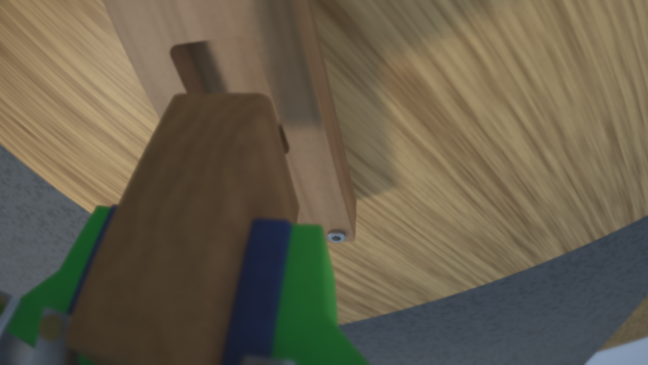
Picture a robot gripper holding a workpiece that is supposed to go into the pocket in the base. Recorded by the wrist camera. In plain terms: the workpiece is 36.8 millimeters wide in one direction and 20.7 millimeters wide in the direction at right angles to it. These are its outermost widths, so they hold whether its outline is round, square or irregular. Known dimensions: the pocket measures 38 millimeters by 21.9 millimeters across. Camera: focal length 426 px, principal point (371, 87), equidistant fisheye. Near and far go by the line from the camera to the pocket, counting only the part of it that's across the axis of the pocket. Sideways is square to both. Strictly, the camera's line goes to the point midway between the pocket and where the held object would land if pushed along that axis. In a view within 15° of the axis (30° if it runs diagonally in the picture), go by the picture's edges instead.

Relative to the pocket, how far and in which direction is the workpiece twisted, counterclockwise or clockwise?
It's twisted 4.3° clockwise.
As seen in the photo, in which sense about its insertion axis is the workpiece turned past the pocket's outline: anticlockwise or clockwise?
clockwise
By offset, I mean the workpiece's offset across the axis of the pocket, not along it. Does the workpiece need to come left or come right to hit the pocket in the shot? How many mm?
Left, 5.8 mm
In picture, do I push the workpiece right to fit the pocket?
No
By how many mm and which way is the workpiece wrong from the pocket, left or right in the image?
5.8 mm right
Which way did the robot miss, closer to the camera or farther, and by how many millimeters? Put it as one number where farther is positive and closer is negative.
-3.5 mm
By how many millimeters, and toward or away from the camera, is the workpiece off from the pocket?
3.5 mm toward the camera.
